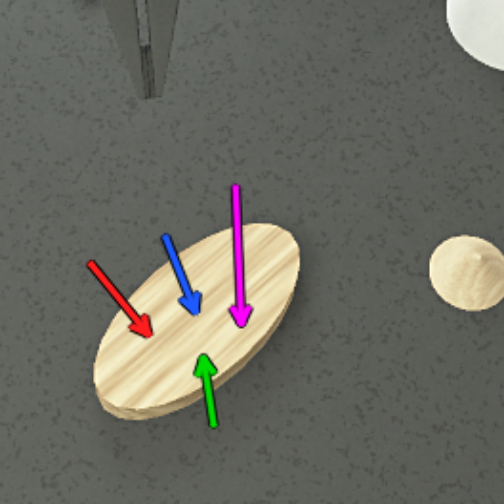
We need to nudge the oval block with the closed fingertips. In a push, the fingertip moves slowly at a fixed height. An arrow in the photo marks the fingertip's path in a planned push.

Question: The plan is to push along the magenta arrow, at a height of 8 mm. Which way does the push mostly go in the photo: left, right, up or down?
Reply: down

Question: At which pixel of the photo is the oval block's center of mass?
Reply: [198, 319]

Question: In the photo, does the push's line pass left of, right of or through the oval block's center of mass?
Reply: Right of it

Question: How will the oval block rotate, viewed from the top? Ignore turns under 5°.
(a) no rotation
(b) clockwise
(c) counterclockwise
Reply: b
